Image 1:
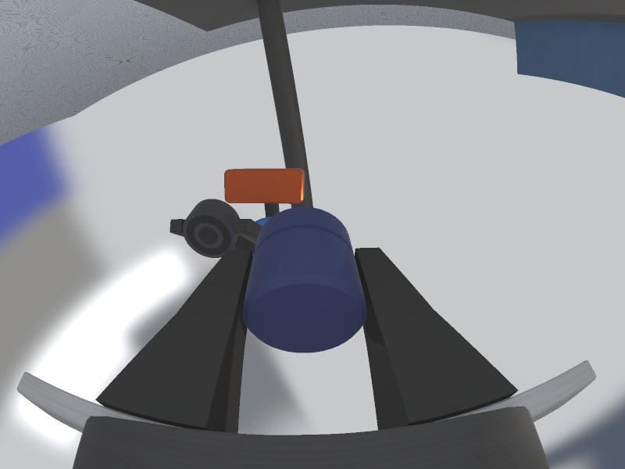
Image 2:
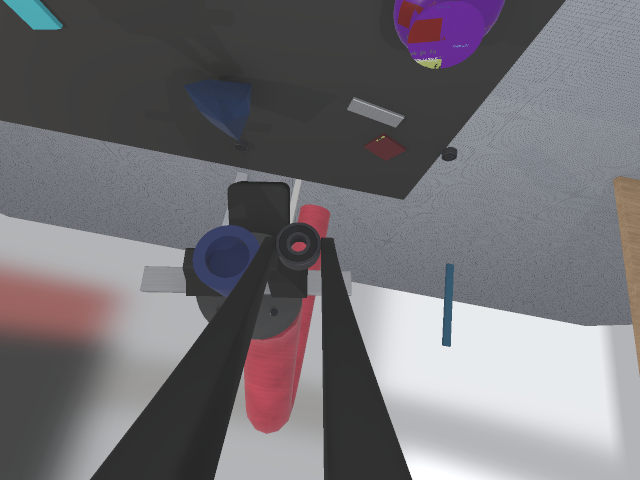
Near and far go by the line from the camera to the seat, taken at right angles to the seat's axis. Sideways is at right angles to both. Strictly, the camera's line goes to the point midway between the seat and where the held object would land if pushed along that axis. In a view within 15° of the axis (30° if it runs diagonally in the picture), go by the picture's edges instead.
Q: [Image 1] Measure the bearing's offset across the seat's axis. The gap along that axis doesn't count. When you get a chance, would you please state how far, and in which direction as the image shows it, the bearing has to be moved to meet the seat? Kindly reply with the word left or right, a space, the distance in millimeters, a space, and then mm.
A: right 32 mm

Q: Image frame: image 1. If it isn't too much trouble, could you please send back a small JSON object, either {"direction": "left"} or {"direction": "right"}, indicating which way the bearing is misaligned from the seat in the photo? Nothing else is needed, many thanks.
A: {"direction": "left"}

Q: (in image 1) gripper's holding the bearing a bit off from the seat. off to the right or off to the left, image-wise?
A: to the left
